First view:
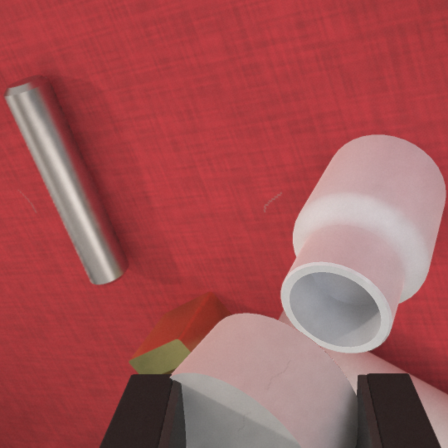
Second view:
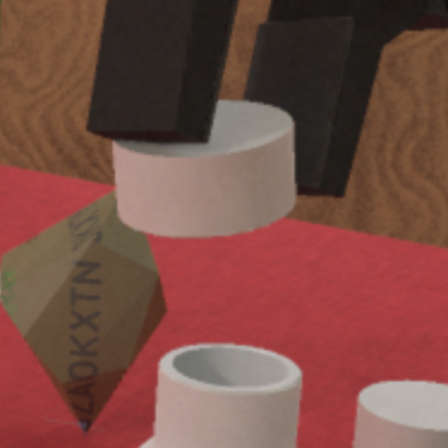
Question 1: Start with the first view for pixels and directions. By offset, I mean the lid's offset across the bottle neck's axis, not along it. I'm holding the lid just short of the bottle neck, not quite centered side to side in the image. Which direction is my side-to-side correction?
Rightward.

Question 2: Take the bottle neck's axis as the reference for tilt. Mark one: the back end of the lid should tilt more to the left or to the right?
right

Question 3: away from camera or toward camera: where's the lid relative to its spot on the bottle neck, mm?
toward camera, 6.1 mm

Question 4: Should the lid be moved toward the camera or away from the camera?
away from the camera

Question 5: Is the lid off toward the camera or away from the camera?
toward the camera
